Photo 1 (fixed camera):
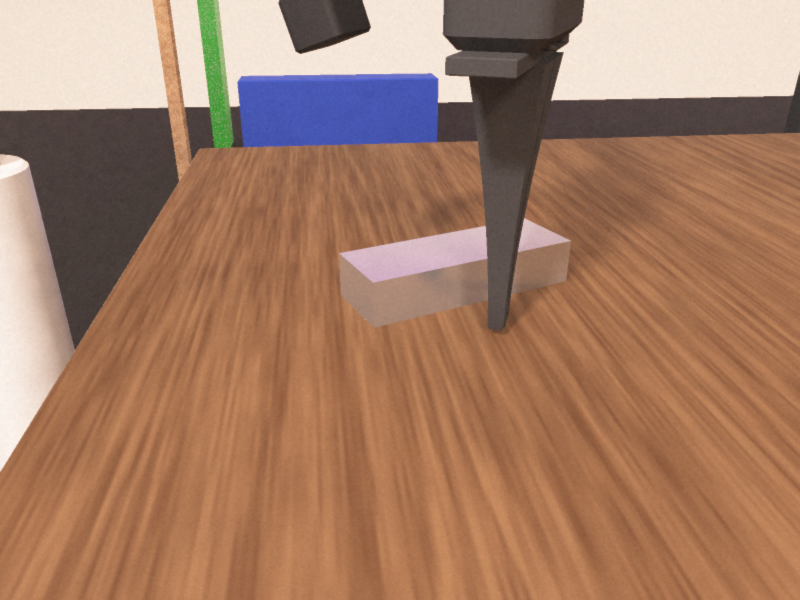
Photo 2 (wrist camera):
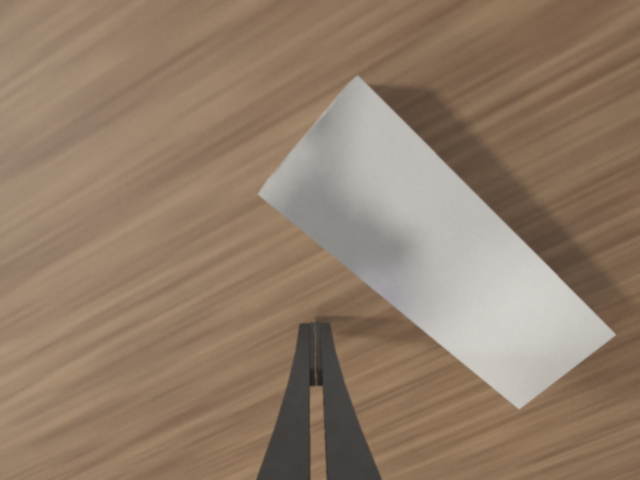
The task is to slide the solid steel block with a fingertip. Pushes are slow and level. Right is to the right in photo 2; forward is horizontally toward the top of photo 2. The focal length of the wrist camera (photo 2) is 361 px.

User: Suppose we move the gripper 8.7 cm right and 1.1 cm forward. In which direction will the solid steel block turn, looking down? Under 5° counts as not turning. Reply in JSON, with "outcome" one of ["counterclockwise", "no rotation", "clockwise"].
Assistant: {"outcome": "counterclockwise"}

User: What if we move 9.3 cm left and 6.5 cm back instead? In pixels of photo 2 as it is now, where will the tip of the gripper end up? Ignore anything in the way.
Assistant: (107, 458)

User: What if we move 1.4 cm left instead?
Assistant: (278, 329)

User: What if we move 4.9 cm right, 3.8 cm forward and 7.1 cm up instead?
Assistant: (598, 368)
